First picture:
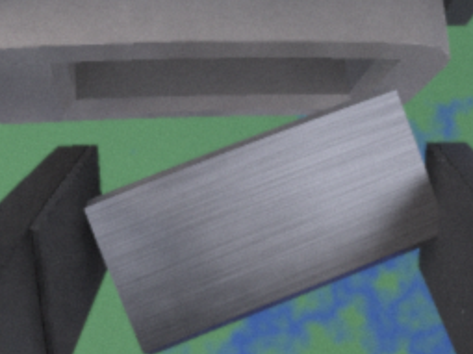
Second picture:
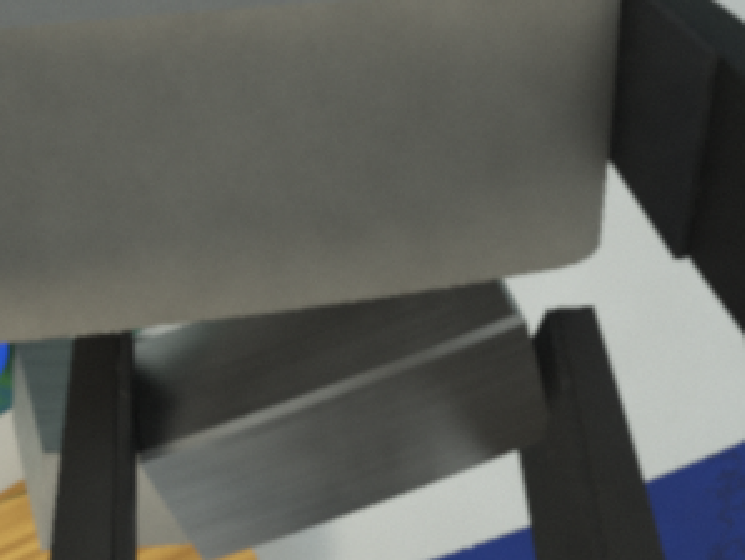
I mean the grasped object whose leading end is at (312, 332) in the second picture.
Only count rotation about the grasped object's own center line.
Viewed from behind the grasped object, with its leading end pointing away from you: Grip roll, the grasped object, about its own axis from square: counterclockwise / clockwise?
clockwise
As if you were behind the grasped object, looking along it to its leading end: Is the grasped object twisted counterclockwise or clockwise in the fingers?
clockwise
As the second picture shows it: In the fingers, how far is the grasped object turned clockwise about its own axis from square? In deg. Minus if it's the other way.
-7
